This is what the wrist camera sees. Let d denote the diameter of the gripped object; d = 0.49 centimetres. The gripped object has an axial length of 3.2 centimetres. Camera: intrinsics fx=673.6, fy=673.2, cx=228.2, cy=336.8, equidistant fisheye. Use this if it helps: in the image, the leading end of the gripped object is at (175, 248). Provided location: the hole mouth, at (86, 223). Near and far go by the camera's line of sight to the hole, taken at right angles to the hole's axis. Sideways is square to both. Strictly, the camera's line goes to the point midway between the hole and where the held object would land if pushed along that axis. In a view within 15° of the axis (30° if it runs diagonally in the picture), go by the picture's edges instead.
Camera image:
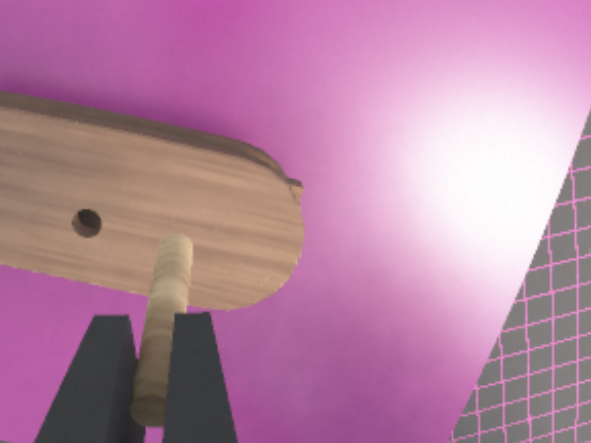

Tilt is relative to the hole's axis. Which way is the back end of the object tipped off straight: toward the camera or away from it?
The back end is tipped away from the camera.
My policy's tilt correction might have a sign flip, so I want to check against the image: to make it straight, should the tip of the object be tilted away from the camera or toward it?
The tip should be tilted away from the camera.
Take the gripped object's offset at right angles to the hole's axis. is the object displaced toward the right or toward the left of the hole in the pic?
toward the right
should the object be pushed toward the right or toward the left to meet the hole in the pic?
toward the left
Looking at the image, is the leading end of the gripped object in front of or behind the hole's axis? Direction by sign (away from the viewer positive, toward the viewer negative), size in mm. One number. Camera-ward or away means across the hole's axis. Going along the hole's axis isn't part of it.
-7.9
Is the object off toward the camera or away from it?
toward
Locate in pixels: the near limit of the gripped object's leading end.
(181, 234)
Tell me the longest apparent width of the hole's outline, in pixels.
30 px
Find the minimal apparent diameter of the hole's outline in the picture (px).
28 px
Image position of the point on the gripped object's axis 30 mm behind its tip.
(154, 399)
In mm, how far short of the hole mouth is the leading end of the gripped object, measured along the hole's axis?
17.9 mm
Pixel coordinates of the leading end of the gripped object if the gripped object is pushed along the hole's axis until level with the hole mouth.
(181, 210)
